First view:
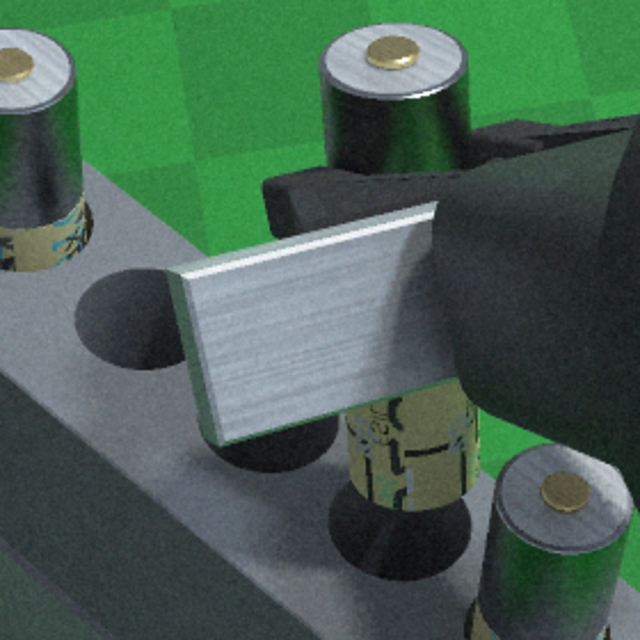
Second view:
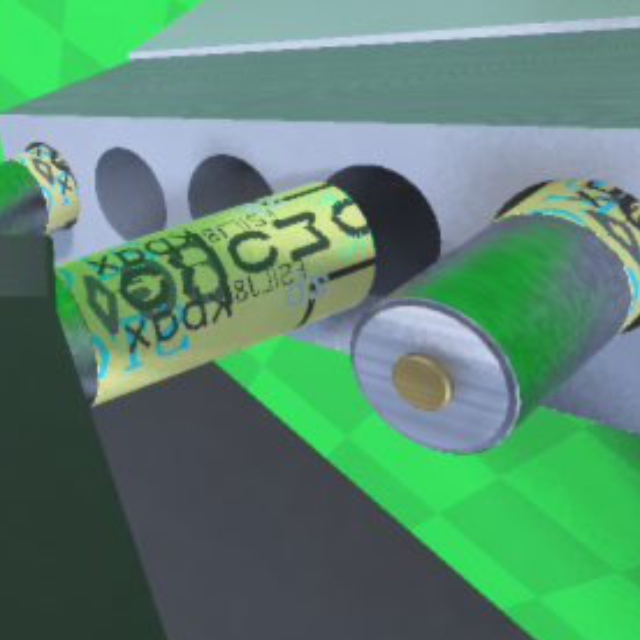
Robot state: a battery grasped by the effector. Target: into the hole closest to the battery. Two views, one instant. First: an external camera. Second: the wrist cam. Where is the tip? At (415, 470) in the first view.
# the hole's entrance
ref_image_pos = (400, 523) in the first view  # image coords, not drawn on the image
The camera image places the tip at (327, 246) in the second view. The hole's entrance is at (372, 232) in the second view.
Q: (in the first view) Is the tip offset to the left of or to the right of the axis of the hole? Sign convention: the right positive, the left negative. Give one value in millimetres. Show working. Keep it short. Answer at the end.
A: Tip at (415, 470), hole at (400, 523)
Gap along the axis ≈ 10.3 mm
Pushed straight in, it lands at (410, 515)
Its miss has a component of 9.2 px to the right
Scale that way ≈ 6.99 px/mm
Offset = 9.2 / 6.99 = 1.3 mm
Answer: 1.3
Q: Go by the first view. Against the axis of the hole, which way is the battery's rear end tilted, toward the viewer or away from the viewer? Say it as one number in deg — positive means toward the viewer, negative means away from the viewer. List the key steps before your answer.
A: If it were straight, the battery would be seen about 39° from end-on
It's seen about 50° from end-on
Its rear end leans 50 - 39 = 11° away from the viewer, so its tip points toward the viewer
Answer: -11
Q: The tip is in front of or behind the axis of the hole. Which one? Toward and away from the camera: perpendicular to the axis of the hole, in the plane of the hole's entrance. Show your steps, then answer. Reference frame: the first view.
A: The first view: tip at (415, 470), hole at (400, 523)
The second view: tip at (327, 246), hole at (372, 232)
Let g be the gap along the axis, d the offset away from the first view's camera, and s the offset to the right in the first view
s ≈ 1.3 mm
In the first view it looks 7.6 mm out along the axis: 0.61 g + 0.79 d = 7.6
In the second view it looks -1.7 mm across the axis (down is positive): -1.0 d - 0.04 s = -1.7
Solving: g = 10.3 mm, d = 1.6 mm
Answer: Behind
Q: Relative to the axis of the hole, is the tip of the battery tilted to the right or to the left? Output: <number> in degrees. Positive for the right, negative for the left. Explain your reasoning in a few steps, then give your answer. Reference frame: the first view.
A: Tip at (415, 470)
50 mm back along its center line: (399, 163)
If it were straight, that would be at (443, 216)
The difference has a component of 50.3 px to the left
At about 8.07 px/mm, that's 50.3 / 8.07 = 6.2 mm
Its rear end leans asin(6.2 / 50) = 7° that way, so its tip points to the right
Answer: 7
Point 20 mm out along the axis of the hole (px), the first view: (409, 433)
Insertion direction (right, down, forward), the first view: [-0.13, 0.58, 0.80]
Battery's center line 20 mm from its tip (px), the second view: (207, 288)
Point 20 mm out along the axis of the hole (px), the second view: (284, 288)
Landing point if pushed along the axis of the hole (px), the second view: (371, 219)
